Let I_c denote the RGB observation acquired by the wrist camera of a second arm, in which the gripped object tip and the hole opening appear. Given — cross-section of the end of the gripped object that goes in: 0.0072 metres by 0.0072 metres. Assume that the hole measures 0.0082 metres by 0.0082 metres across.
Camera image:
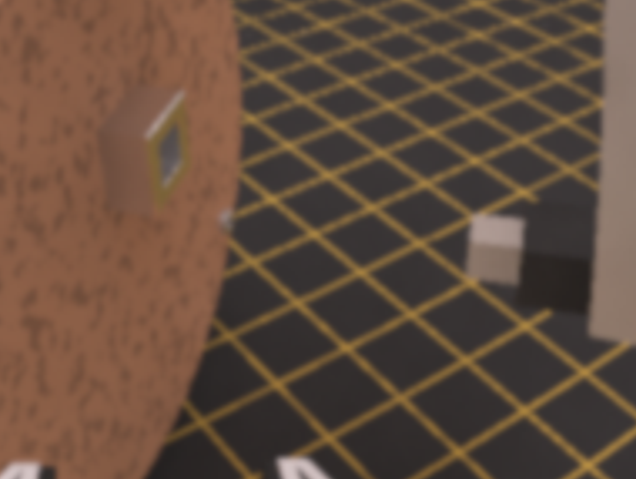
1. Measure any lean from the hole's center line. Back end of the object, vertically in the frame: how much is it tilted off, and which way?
3°, up
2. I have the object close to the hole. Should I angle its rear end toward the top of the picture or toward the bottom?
Bottom
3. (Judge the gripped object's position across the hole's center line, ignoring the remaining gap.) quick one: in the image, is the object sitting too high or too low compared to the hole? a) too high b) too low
b
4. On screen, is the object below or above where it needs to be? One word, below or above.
below
